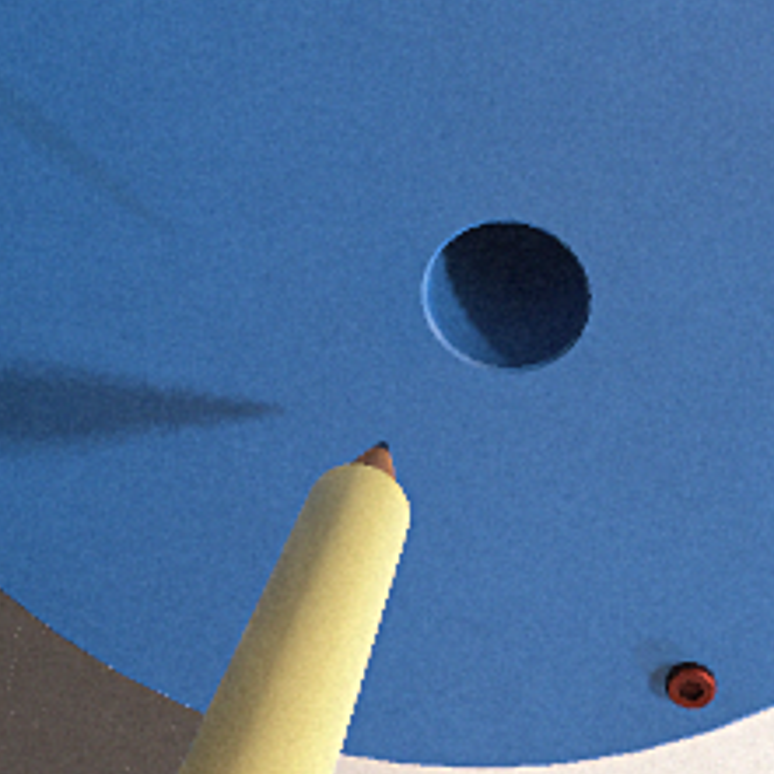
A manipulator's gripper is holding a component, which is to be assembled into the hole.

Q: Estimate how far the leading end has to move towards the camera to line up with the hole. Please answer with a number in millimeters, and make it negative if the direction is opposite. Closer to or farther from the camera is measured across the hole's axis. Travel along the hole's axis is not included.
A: 14
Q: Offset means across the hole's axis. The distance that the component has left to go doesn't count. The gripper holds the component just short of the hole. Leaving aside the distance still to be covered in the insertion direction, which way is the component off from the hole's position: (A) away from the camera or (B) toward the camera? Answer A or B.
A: A
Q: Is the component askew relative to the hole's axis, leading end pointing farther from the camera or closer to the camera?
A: farther
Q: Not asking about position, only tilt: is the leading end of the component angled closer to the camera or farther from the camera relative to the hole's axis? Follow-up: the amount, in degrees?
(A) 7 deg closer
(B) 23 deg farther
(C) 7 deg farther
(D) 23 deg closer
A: C
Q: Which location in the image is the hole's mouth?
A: (505, 297)
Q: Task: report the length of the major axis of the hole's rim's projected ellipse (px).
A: 160 px
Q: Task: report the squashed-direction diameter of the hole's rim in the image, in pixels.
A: 145 px
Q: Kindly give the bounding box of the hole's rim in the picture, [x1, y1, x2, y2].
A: [427, 223, 585, 369]
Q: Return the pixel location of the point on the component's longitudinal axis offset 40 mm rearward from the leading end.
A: (301, 657)
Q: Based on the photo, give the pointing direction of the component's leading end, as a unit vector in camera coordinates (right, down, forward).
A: [0.17, -0.29, 0.94]
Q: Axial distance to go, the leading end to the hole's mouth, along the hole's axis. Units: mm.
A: 9 mm
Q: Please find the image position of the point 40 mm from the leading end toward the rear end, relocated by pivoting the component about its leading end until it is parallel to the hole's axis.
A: (291, 713)
